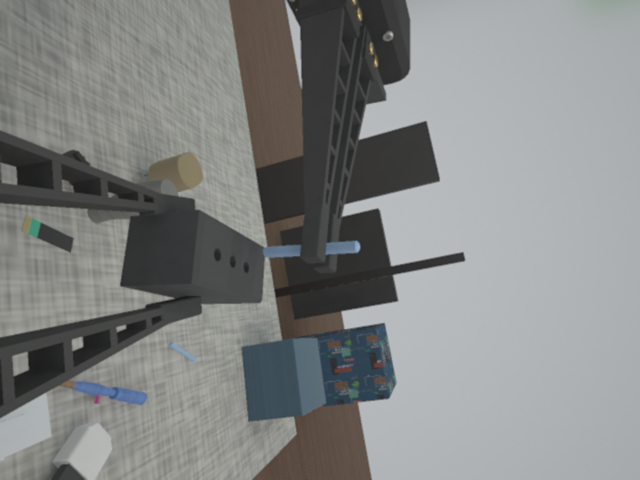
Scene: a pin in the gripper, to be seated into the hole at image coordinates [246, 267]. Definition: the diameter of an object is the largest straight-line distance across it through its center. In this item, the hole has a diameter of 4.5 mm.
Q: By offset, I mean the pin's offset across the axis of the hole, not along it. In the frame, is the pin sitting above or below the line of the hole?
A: Above
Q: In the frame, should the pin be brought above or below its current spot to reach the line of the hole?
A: Below
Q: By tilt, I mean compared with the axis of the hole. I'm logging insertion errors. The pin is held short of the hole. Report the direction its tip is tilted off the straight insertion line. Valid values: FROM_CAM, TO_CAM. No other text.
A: FROM_CAM
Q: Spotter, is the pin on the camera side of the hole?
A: No
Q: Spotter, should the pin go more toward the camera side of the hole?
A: Yes
